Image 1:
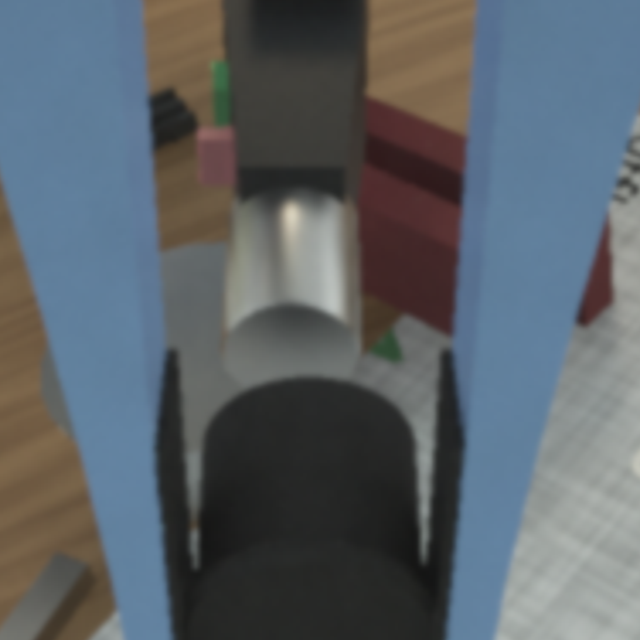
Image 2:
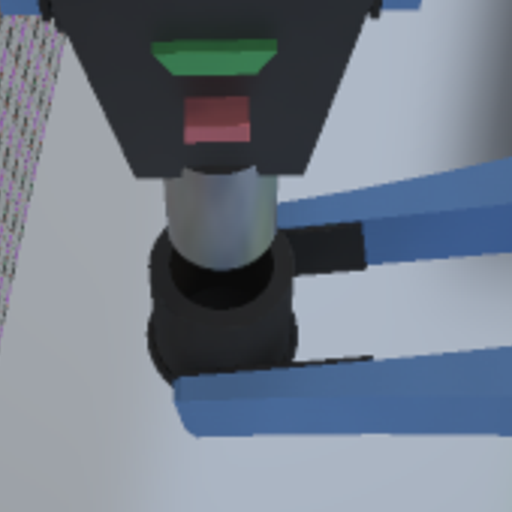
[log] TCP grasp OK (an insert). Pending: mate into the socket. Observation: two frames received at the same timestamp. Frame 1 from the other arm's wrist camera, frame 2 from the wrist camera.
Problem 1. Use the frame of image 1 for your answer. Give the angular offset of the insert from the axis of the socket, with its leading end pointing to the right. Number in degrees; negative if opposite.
0

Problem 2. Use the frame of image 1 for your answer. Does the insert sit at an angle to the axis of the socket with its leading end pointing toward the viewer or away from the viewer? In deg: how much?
Toward, 1°

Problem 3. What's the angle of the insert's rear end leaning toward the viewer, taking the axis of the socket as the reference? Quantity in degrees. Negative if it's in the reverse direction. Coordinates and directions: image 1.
-1

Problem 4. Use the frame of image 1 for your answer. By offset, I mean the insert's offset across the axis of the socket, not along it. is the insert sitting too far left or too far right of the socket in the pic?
too far left

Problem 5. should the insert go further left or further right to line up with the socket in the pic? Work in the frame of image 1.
further right

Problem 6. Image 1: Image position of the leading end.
[290, 353]

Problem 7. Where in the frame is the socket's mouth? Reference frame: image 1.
[309, 449]

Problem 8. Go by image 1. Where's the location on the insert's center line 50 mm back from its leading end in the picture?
[294, 110]

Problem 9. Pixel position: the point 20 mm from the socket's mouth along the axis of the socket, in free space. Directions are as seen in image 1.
[309, 324]

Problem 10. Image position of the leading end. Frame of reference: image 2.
[222, 224]

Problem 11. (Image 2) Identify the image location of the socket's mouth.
[221, 264]

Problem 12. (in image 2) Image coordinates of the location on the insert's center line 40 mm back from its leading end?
[216, 48]

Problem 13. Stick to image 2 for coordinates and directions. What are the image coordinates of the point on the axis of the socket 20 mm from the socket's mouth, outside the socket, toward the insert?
[220, 193]

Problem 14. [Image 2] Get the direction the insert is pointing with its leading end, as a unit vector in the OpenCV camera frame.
[0.02, 0.60, 0.80]

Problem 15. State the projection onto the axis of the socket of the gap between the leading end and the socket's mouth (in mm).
14.8 mm

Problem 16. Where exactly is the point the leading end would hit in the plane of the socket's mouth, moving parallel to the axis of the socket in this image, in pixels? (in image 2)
[222, 275]

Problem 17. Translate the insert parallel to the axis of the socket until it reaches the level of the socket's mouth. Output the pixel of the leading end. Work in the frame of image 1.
[289, 448]
